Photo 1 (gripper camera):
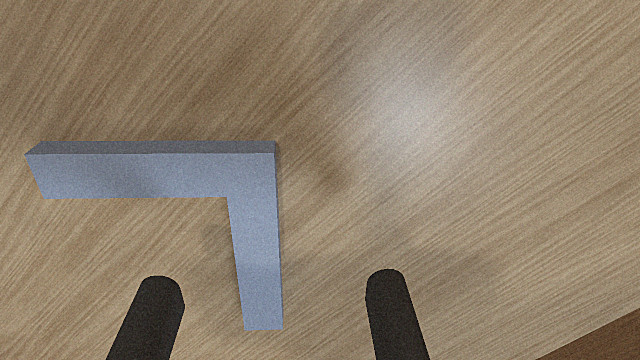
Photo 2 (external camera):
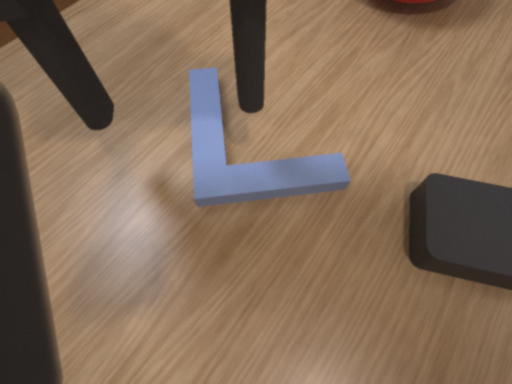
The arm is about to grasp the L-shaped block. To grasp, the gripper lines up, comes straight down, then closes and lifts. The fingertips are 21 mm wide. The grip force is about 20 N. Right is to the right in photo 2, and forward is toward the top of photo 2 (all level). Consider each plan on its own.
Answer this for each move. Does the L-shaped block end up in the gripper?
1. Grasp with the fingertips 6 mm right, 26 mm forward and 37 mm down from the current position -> No.
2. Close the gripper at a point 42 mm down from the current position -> Yes.
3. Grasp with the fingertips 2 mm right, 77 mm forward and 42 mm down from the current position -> No.
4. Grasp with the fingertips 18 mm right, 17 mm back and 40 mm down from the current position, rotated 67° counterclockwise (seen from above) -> No.
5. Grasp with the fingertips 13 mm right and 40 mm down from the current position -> Yes.
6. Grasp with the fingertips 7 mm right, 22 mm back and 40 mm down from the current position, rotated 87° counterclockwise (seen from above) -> No.
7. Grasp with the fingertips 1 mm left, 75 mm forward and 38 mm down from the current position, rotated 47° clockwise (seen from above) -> No.
